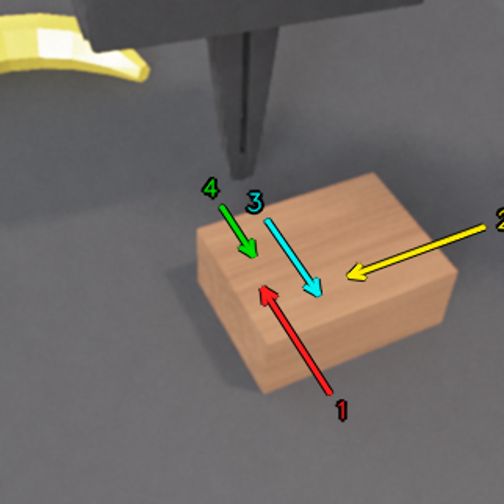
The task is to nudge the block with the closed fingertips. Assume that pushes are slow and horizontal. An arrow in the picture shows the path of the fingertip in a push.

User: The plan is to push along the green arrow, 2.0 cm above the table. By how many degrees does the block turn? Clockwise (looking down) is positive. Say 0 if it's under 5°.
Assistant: -13
